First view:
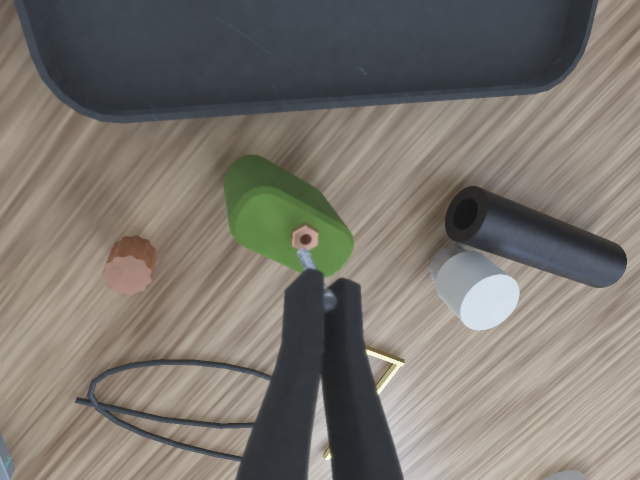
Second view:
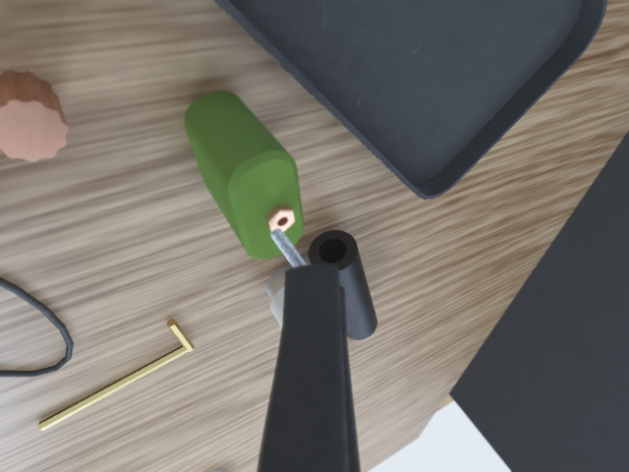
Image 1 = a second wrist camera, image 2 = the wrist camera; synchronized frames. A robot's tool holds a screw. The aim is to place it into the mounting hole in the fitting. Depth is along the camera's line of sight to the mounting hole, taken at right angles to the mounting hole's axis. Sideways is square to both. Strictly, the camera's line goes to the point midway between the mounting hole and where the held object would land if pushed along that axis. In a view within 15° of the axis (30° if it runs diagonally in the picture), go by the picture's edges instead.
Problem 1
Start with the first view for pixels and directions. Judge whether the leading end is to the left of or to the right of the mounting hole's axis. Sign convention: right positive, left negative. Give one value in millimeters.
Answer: -2.8
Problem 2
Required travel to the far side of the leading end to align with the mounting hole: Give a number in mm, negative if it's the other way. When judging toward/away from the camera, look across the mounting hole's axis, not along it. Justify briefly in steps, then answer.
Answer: The first view: leading end at [302, 252], mounting hole at [305, 239]
The second view: leading end at [276, 232], mounting hole at [282, 221]
Let g be the gap along the axis, d the offset away from the first view's camera, and s the offset to the right in the first view
s ≈ -2.8 mm
In the first view it looks 3.5 mm out along the axis: 0.48 g + 0.88 d + 0.02 s = 3.5
In the second view it looks 1.5 mm out along the axis: 0.76 g + 0.4 d + 0.5 s = 1.5
Solving: g = 2.4 mm, d = 2.7 mm
=> -2.7
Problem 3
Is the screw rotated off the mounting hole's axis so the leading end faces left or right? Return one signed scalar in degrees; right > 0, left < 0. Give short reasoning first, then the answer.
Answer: Leading end at [302, 252]
30 mm back along its center line: [325, 301]
If it were straight, that would be at [325, 301]
The difference has a component of 0.1 px right
At about 3.59 px/mm, that's 0.1 / 3.59 = 0.0 mm
Its back end leans asin(0.0 / 30) = 0° that way
=> 0
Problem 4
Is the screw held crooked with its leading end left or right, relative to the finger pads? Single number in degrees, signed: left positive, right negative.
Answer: 0
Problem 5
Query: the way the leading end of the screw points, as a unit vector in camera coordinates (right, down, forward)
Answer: [-0.25, -0.42, 0.87]
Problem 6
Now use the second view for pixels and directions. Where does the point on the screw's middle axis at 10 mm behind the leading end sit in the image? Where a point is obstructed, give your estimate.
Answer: [290, 252]
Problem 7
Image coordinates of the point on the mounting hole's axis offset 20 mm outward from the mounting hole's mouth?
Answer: [312, 261]
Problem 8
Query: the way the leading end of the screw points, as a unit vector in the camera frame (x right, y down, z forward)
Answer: [-0.50, -0.63, 0.59]
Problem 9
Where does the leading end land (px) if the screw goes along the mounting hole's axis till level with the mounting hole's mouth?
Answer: [272, 227]
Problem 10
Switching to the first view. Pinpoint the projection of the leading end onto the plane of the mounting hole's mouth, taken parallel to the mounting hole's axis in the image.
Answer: [301, 249]
